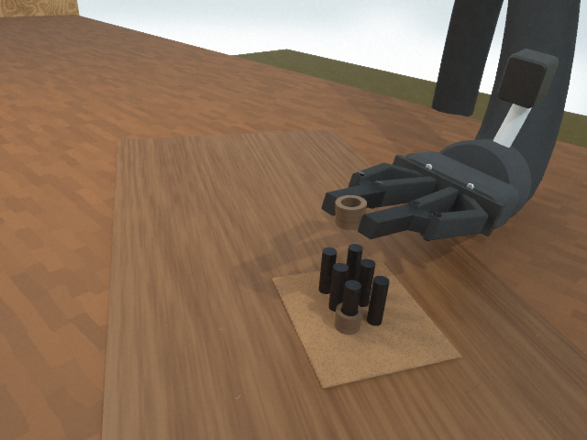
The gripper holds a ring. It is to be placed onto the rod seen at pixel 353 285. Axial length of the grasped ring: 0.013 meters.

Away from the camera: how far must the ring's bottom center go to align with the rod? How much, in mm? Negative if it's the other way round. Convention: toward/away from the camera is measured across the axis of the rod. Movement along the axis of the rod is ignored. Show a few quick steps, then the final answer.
Bottom at [350, 222], rod at [353, 285]
Gap along the axis ≈ 45.3 mm
Pushed straight on, it lands at [341, 287]
Its miss has a component of 4.3 px toward the camera
Scale that way ≈ 0.99 px/mm
Offset = 4.3 / 0.99 = 4.3 mm
Final answer: 4.3
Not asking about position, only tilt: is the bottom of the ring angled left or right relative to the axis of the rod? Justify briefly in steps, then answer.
Bottom at [350, 222]
10 mm back along its center line: [350, 206]
If it were straight, that would be at [352, 206]
The difference has a component of 1.4 px left
At about 1.84 px/mm, that's 1.4 / 1.84 = 0.8 mm
Its upper end leans asin(0.8 / 10) = 5° that way, so its bottom points right
Final answer: Right
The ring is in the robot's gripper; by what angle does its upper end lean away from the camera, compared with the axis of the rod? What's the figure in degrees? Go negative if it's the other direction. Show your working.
Bottom at [350, 222]
10 mm back along its center line: [350, 206]
If it were straight, that would be at [352, 206]
The difference has a component of 0.3 px toward the camera
At about 0.83 px/mm, that's 0.3 / 0.83 = 0.4 mm
Its upper end leans asin(0.4 / 10) = 2° that way, so its bottom points away from the camera
Final answer: -2
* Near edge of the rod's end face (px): [352, 289]
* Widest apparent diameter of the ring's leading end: 31 px
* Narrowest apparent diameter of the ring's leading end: 15 px
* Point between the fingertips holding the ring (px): [347, 215]
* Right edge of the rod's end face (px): [361, 286]
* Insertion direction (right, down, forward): [-0.05, 0.87, 0.49]
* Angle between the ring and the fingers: 105°
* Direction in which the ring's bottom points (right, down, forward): [0.03, 0.86, 0.50]
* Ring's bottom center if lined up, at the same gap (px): [362, 220]
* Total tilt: 5°
